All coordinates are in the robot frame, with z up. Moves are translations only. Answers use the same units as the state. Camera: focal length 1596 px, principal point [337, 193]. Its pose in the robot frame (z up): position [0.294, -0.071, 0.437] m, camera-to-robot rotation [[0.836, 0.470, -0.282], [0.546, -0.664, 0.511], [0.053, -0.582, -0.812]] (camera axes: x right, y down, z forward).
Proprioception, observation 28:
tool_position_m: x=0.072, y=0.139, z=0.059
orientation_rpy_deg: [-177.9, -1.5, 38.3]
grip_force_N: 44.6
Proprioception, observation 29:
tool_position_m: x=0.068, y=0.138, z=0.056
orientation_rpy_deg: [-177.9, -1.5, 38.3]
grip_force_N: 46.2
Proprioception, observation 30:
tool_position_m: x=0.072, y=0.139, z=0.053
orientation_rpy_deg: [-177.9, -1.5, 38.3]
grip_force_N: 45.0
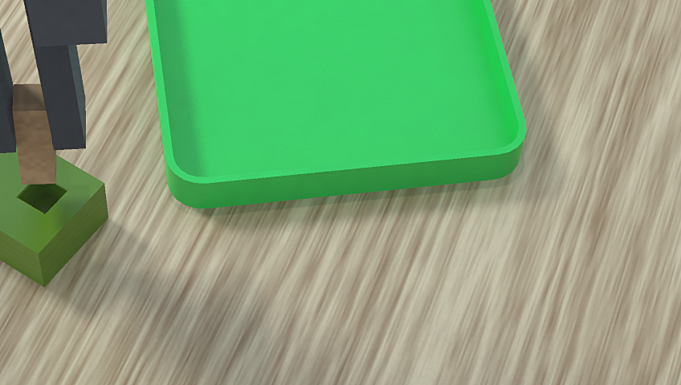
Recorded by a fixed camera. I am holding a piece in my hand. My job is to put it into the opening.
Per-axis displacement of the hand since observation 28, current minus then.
x=0.000, y=0.000, z=-0.006
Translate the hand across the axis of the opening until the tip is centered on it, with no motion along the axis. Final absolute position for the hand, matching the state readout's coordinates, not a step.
x=0.072, y=0.139, z=0.053
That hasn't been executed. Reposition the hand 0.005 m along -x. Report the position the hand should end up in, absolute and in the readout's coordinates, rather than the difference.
x=0.067, y=0.139, z=0.053
